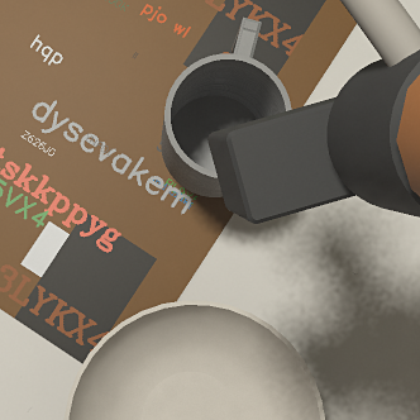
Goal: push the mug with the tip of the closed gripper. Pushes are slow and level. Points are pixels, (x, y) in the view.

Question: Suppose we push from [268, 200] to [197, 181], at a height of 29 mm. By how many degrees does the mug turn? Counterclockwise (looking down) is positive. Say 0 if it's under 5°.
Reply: -38
